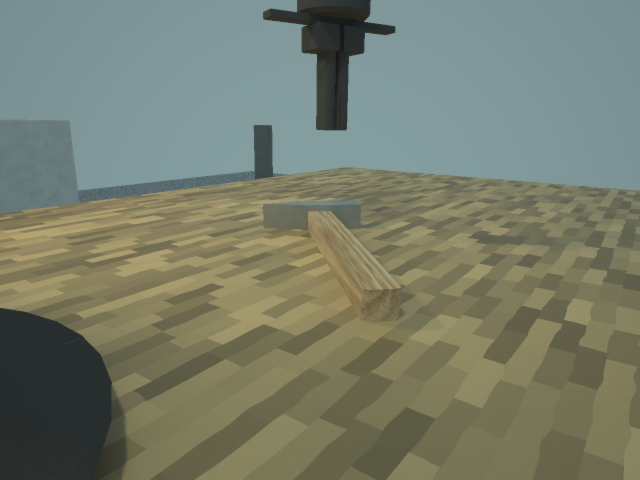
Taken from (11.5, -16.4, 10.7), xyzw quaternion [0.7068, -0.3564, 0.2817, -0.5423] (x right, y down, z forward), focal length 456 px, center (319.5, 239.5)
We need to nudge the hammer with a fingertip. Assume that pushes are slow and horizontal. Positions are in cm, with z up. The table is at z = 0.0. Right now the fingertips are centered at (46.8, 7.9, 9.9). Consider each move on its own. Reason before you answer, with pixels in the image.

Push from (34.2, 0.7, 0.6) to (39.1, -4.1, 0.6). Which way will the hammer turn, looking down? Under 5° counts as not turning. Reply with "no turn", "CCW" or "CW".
Center of mass: (322, 218)
Path: (310, 279) to (410, 275)
Looking along the push, its line passes 16.2 cm right of the center of mass.
Pushing on the right turns it counterclockwise.
Answer: CCW

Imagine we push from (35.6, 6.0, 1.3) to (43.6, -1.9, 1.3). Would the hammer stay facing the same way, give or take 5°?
Center of mass: (322, 218)
Path: (265, 250) to (410, 245)
Looking along the push, its line passes 11.4 cm right of the center of mass.
Pushing on the right turns it counterclockwise.
Answer: No.

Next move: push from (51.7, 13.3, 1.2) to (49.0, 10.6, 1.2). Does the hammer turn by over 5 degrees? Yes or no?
Center of mass: (322, 218)
Path: (315, 209) to (320, 215)
The line of the push goes through the center of mass.
That leaves almost no lever to turn it.
Answer: No

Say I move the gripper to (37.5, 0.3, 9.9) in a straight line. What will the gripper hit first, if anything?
Path of the gripper's tip: (331, 130) to (347, 133)
Height above the table: 9.9 cm to 9.9 cm
Nothing is in the way.
Answer: Nothing
